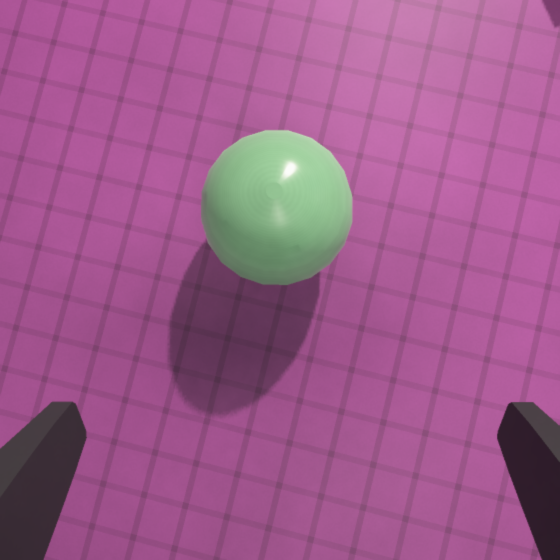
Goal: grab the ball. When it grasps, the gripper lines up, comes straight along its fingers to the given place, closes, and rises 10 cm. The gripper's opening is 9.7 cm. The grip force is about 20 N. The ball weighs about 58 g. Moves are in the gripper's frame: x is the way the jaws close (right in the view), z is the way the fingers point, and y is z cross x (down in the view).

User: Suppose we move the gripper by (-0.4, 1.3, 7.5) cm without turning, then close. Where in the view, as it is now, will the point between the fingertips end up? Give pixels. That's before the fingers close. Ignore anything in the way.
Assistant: (278, 287)

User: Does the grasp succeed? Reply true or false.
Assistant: false

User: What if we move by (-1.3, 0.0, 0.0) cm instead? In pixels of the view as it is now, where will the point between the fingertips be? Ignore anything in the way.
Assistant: (234, 416)

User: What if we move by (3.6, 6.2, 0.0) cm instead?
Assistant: (407, 555)
